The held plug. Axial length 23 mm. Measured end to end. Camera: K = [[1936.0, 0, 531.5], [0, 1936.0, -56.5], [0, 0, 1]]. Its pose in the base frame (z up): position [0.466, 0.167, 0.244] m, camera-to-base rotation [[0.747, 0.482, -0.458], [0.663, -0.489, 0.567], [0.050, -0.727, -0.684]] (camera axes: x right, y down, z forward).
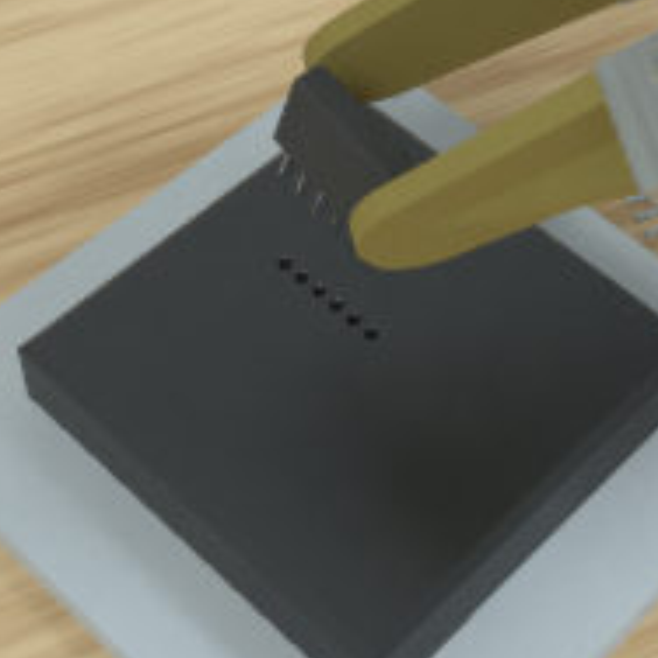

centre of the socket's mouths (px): (327, 297)
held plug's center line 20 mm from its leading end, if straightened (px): (322, 120)
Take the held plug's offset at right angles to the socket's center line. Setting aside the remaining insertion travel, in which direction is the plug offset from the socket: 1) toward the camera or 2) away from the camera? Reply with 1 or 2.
1
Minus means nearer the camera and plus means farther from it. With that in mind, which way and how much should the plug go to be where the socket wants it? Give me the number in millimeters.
+3.5 mm
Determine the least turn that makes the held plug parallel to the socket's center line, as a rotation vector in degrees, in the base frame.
[3, -16, 0]
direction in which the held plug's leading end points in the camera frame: [-0.29, 0.59, 0.75]
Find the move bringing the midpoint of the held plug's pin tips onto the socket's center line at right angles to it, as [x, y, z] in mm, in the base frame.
[-2.7, 2.2, 0.0]
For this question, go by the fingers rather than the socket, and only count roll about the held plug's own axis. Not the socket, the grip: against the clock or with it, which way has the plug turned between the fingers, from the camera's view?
against
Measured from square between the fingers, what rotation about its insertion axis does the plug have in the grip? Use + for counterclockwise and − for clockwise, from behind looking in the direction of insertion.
27°
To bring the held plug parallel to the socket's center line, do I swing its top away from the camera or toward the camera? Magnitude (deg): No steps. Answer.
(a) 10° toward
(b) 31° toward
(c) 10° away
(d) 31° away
c
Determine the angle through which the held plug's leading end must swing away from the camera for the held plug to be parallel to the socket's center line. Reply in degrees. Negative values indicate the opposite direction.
-10
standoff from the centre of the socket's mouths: 21.6 mm
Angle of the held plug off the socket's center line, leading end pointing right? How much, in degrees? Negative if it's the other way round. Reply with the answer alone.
-13
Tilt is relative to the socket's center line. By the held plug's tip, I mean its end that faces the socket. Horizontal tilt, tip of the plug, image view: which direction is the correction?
Right
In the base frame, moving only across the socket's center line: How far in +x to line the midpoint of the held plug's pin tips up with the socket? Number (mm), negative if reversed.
-2.7
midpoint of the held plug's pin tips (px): (326, 221)
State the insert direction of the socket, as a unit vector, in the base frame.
[0.00, 0.00, -1.00]
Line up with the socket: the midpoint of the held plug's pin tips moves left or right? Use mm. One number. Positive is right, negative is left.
-0.2
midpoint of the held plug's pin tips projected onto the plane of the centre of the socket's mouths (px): (329, 318)
